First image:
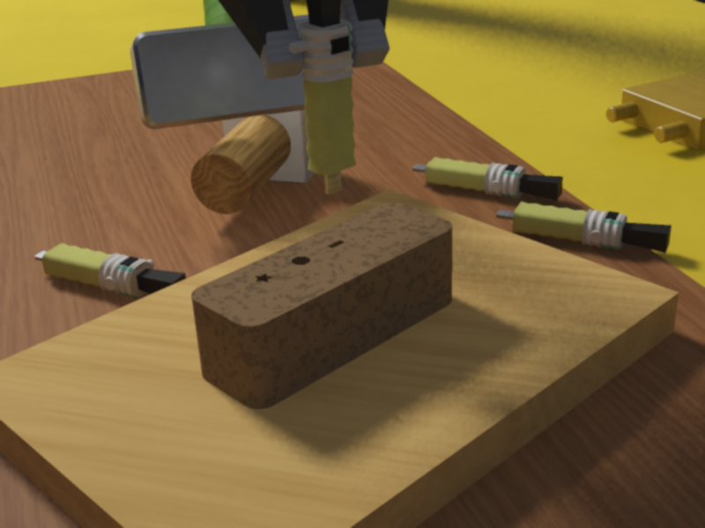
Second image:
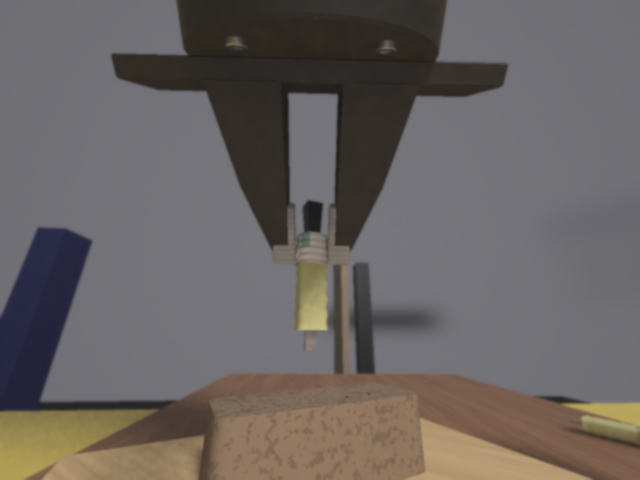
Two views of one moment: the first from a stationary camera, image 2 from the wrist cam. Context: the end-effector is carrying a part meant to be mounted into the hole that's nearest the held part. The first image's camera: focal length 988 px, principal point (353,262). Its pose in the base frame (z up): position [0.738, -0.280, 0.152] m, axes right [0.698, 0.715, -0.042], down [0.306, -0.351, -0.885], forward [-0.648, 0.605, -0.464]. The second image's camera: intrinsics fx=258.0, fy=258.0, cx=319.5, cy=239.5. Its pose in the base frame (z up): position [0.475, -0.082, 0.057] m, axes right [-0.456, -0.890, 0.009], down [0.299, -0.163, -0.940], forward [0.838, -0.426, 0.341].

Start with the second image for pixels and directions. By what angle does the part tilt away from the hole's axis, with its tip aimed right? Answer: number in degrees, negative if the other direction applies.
0
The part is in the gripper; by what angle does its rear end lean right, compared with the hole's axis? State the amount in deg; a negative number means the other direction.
0
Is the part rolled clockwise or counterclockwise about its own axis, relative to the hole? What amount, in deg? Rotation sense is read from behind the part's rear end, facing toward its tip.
Can't tell exactly from this view: probably between 9° clockwise and 20° counterclockwise. A closer look or another angle would help.
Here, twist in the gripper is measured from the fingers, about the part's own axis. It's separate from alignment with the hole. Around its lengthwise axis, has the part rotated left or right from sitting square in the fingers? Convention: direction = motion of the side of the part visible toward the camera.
Right
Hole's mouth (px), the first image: (336,244)
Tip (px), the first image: (333,191)
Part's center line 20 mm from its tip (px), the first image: (329,117)
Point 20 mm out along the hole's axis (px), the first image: (332,173)
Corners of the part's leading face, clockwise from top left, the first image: (325,193), (338,188), (341,190), (328,194)
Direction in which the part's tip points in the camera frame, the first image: [0.04, 0.89, 0.46]
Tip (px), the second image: (310,351)
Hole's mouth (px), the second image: (309,400)
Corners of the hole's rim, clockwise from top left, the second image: (301,400), (314,399), (317,400), (304,401)
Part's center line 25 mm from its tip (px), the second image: (311,280)
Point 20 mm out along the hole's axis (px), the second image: (310,336)
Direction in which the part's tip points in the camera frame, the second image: [-0.01, 0.94, -0.34]
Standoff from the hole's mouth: 15 mm
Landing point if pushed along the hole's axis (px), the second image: (309,400)
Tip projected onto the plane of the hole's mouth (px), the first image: (336,244)
